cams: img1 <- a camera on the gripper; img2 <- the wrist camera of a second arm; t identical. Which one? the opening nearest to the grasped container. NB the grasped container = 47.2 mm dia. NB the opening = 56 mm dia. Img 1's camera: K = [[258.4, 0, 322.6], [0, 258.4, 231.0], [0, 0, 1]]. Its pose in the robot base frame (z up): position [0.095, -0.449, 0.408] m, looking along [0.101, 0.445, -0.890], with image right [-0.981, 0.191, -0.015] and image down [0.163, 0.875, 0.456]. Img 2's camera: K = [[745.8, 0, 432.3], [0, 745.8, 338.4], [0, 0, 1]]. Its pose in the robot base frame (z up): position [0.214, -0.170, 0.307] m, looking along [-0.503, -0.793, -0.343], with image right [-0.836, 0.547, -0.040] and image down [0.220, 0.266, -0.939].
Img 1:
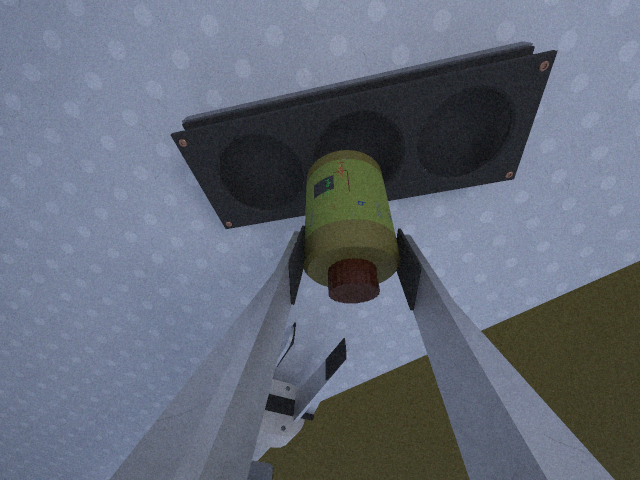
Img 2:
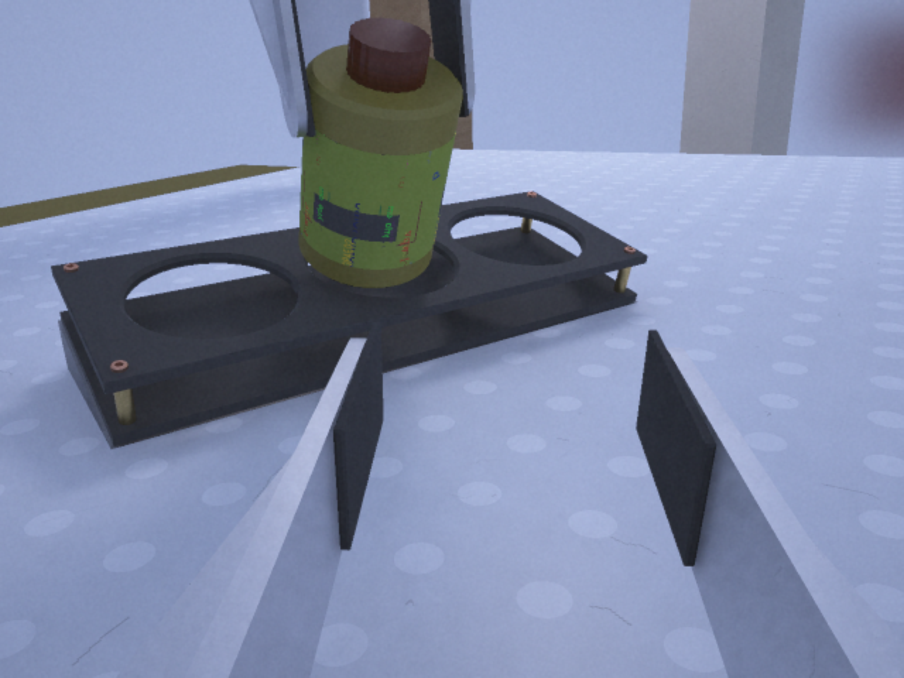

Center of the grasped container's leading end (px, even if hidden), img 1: (343, 179)
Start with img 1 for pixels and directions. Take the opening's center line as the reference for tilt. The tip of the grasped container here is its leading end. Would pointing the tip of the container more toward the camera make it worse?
Yes
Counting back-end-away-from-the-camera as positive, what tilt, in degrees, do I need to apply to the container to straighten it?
-11 degrees
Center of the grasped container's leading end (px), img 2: (365, 248)
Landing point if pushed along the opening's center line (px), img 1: (342, 172)
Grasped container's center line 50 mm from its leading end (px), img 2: (380, 120)
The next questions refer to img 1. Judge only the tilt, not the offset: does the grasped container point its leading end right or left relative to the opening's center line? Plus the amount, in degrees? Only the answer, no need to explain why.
Right, 4°
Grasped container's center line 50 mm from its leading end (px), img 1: (349, 244)
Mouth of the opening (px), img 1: (358, 158)
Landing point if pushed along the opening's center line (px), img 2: (364, 272)
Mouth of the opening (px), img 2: (382, 259)
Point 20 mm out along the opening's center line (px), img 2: (385, 209)
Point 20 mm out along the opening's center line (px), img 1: (363, 174)
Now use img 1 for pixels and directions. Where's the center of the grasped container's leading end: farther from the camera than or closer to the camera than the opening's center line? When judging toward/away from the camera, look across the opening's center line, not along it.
Farther
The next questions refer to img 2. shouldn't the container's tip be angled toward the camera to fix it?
yes
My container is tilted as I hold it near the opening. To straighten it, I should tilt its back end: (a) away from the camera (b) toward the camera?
a
